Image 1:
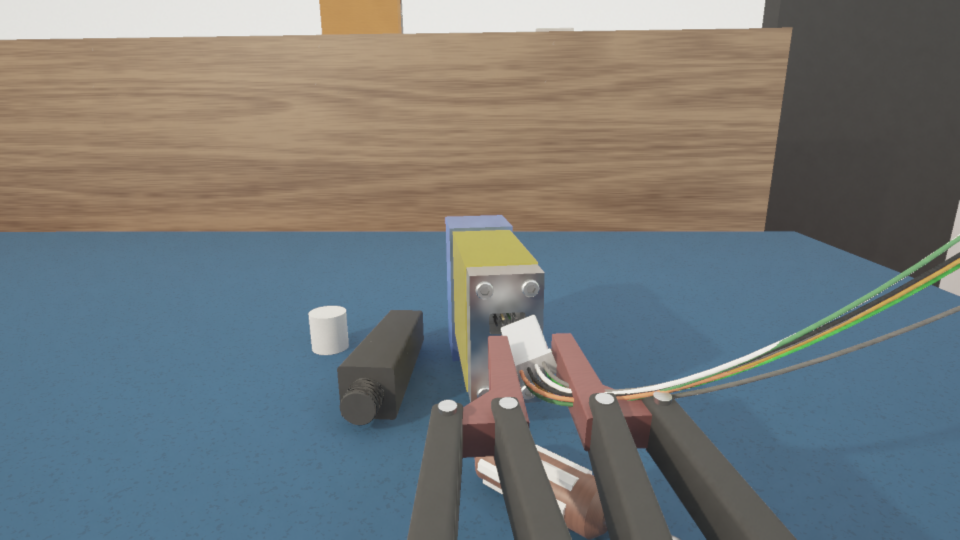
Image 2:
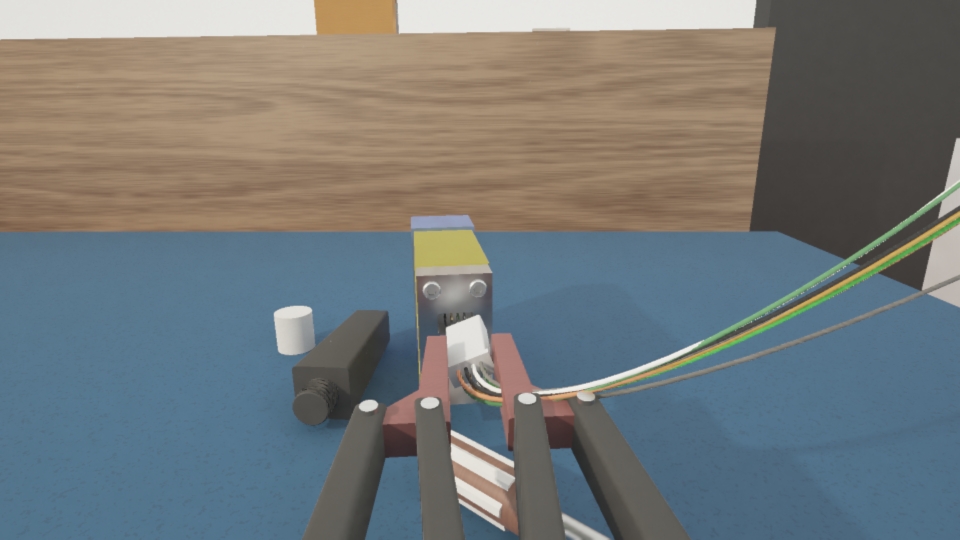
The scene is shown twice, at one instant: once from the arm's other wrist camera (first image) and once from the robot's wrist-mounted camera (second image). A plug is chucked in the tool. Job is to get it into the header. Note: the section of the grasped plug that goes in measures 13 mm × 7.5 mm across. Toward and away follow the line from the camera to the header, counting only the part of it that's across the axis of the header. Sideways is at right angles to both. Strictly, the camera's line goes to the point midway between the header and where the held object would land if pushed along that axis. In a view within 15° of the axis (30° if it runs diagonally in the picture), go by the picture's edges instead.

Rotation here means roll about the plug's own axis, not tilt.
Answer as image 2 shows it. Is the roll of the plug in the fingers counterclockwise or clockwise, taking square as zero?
Counterclockwise
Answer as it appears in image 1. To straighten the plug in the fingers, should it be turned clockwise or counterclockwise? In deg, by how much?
Clockwise, 22°
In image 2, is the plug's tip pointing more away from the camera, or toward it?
Away
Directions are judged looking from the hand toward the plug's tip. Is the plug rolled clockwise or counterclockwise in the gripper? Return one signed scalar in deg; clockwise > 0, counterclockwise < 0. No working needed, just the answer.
-22
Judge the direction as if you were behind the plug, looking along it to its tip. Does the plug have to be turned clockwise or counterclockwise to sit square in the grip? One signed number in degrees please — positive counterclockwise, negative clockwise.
-22
